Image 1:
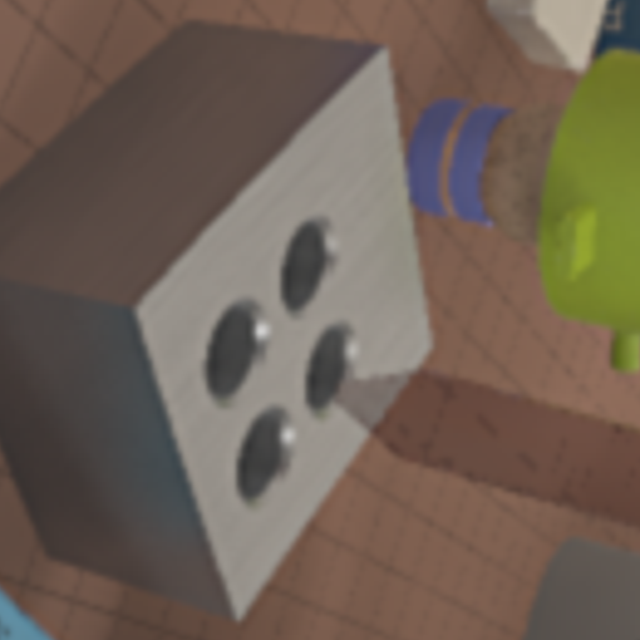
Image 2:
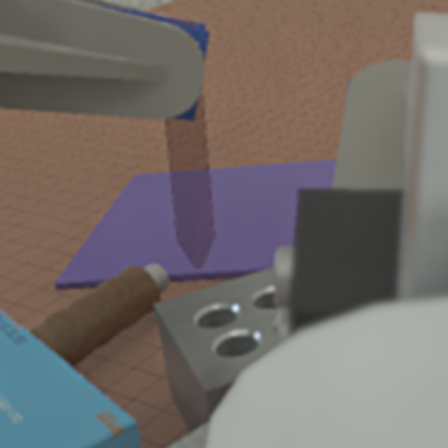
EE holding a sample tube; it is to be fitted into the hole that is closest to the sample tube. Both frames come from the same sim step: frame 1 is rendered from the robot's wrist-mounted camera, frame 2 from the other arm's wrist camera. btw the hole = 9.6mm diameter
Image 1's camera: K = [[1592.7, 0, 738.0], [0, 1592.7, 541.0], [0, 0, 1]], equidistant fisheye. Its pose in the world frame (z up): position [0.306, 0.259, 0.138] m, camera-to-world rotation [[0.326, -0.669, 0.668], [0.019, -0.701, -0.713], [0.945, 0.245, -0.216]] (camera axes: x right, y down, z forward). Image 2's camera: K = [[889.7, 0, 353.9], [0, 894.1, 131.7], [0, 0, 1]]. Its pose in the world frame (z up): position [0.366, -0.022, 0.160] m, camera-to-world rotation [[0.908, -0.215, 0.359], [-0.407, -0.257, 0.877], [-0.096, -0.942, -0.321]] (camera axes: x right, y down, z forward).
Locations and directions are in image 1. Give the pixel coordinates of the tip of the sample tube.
(340, 393)
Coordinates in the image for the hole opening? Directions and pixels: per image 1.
(237, 353)
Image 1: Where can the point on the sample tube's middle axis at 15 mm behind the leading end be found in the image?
(487, 435)
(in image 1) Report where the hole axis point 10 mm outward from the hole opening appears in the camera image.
(322, 374)
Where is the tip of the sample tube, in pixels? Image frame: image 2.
(198, 266)
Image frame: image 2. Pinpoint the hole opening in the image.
(217, 315)
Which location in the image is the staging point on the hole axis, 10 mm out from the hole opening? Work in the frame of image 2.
(210, 277)
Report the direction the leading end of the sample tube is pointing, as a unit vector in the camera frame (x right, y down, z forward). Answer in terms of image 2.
[0.01, 0.92, 0.39]
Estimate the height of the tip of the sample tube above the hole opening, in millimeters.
13.4
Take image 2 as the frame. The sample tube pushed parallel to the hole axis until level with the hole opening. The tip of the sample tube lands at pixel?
(207, 317)
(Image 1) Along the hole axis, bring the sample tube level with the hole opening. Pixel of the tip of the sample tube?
(223, 364)
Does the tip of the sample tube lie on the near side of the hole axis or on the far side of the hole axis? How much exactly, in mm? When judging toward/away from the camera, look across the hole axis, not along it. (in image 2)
0.0 mm
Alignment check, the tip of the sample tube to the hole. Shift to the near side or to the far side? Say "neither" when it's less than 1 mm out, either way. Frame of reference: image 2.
neither
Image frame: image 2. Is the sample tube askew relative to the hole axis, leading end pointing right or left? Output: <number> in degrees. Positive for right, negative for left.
-4
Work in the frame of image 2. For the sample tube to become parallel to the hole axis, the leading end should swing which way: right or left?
right
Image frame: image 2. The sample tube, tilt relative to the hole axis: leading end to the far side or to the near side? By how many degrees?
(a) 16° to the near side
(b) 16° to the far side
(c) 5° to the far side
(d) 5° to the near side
c
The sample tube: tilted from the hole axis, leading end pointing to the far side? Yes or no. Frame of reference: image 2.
yes
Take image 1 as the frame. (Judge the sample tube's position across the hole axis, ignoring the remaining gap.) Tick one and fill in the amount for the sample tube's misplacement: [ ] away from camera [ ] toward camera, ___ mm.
Toward camera, 1.9 mm
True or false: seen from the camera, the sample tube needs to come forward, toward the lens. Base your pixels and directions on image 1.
False
